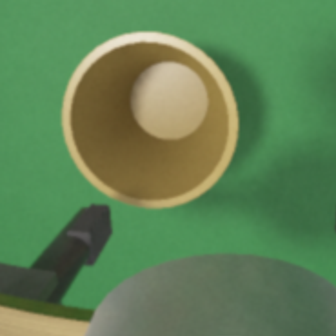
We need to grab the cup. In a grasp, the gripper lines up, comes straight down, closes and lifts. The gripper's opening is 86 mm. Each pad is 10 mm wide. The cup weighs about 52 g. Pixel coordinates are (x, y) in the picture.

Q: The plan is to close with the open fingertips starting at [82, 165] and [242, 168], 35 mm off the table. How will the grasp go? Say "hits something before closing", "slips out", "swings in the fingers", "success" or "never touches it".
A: slips out
